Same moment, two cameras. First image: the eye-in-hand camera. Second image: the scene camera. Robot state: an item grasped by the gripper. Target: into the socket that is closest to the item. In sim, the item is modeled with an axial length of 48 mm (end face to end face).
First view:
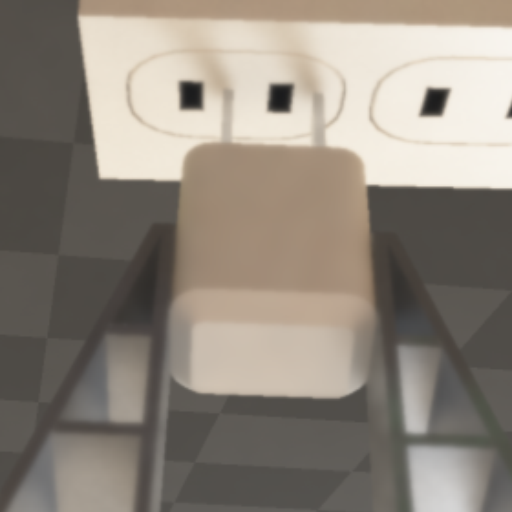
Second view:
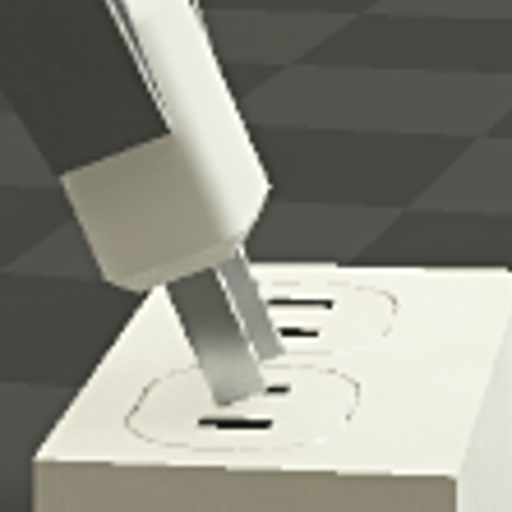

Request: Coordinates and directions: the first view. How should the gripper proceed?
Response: Tilt the item's tail end 22 deg farther from the camera, pivoting on its tip. Shift the item 5.3 mm left. Then push it straight in.
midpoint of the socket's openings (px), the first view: [235, 97]
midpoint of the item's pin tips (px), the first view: [272, 106]
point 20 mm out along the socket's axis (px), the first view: [233, 224]
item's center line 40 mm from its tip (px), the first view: [271, 312]
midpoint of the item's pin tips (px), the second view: [253, 380]
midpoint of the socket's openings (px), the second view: [244, 405]
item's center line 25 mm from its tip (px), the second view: [168, 185]
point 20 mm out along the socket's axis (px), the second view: [240, 236]
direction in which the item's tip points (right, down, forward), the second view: [0.40, 0.91, 0.14]
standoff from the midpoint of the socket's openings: 1.3 mm
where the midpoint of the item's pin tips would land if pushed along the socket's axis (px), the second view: [254, 391]
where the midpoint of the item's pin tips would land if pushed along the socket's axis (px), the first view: [272, 99]
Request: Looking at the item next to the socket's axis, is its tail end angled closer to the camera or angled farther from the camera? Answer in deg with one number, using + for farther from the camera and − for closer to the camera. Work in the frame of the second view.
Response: 3
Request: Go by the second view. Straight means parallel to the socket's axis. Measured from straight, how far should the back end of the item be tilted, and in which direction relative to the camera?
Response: 3°, toward the camera
